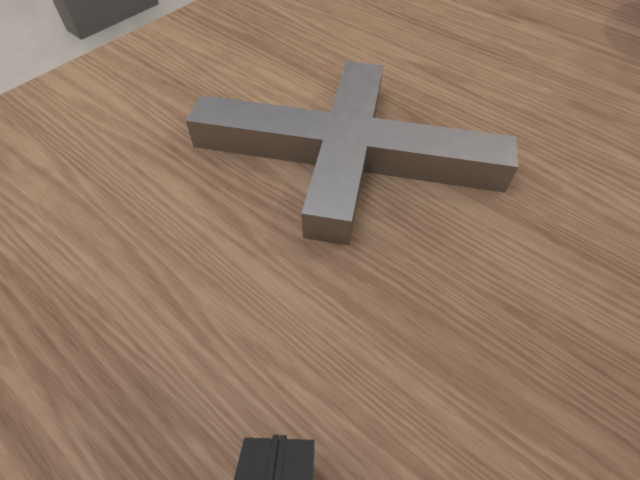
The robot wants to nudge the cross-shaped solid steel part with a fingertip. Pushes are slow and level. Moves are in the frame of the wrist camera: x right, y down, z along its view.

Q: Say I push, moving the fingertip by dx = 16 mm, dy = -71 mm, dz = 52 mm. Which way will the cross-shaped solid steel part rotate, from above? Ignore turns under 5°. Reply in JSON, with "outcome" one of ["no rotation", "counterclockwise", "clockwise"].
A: {"outcome": "no rotation"}

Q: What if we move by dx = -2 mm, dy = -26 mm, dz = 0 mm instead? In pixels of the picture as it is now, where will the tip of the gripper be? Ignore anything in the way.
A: [271, 352]
